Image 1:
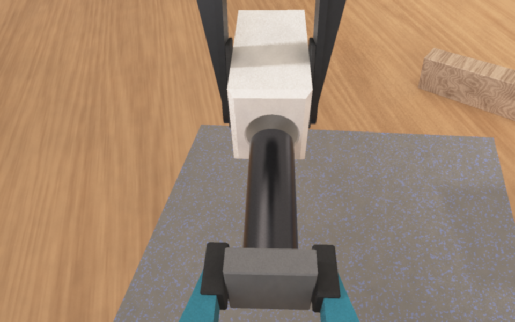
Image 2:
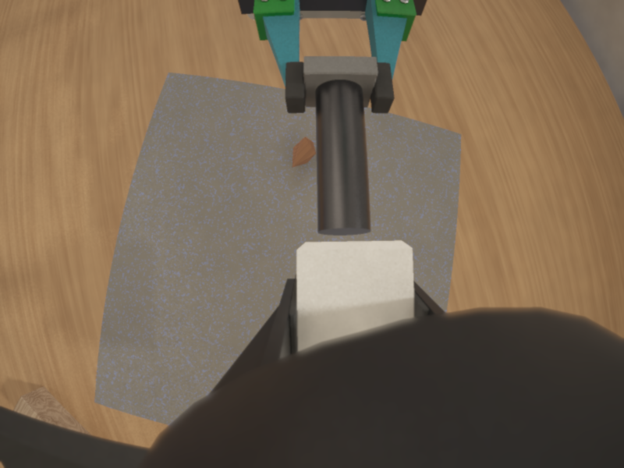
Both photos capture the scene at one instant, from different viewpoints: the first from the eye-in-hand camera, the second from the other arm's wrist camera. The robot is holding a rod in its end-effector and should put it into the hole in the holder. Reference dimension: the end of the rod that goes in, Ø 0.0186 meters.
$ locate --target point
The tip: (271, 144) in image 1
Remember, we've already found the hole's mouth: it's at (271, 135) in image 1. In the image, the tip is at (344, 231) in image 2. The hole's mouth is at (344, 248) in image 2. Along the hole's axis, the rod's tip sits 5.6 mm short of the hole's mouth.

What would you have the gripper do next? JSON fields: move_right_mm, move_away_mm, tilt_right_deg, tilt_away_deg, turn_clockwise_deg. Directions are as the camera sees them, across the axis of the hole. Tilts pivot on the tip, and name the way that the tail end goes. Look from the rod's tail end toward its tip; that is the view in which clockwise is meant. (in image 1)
{"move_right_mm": 0.0, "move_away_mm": 0.0, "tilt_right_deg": 0, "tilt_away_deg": 0, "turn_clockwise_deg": 0}
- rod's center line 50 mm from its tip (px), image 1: (270, 252)
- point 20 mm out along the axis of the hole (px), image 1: (271, 170)
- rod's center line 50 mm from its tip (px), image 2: (339, 103)
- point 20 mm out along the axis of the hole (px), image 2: (343, 192)
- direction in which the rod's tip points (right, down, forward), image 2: [0.01, 0.99, -0.13]
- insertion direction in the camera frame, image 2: [0.01, 0.99, -0.13]
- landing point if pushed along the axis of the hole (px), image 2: (344, 248)
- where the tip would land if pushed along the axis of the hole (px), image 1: (271, 135)
